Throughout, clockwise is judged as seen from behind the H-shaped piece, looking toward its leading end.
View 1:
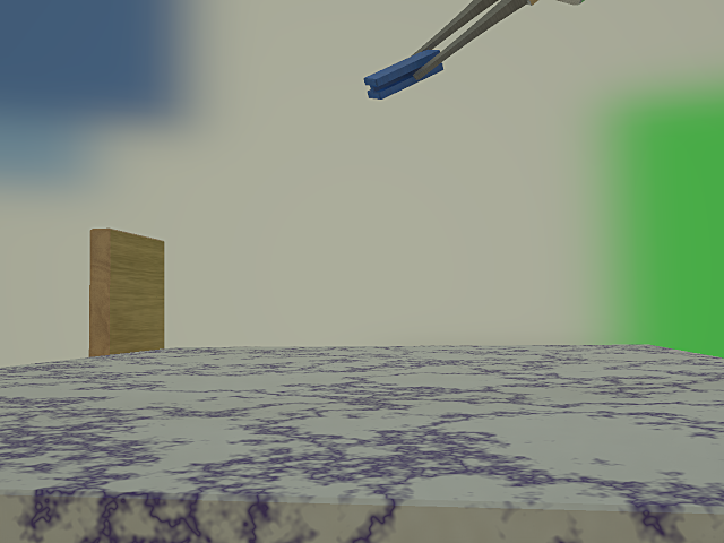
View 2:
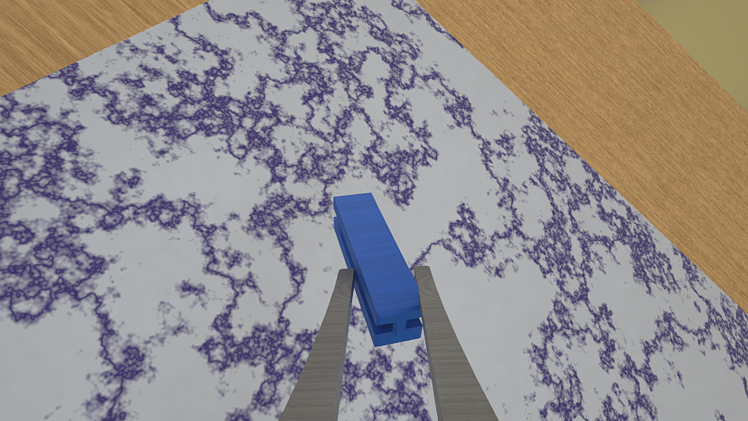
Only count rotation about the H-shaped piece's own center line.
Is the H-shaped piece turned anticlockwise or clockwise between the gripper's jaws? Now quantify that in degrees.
clockwise, 5.8°
